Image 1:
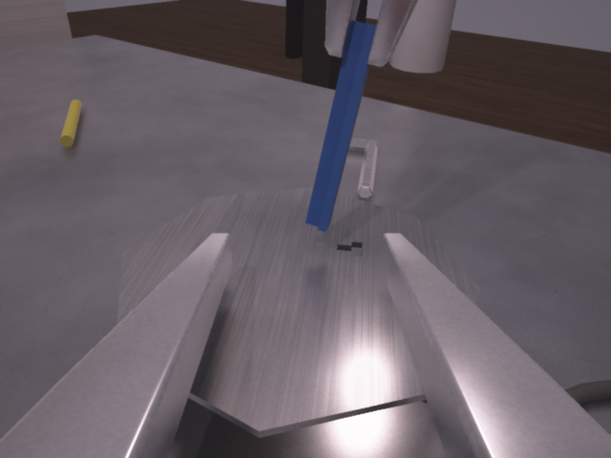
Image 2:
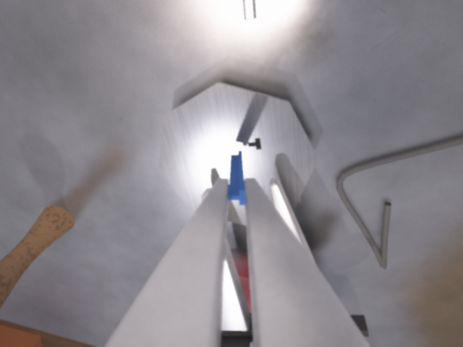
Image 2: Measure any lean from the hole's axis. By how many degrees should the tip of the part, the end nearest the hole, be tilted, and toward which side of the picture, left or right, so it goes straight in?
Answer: 5° to the right

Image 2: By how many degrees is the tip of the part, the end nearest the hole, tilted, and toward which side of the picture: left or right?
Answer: 5° to the left

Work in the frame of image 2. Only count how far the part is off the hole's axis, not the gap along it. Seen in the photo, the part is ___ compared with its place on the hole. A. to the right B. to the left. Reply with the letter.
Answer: B

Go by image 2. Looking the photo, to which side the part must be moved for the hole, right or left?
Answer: Right

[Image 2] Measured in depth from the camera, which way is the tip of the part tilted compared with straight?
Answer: Away from the camera

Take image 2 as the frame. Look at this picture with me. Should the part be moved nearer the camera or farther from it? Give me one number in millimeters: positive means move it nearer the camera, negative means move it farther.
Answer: +5.7 mm

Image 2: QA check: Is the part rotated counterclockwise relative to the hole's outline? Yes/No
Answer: No
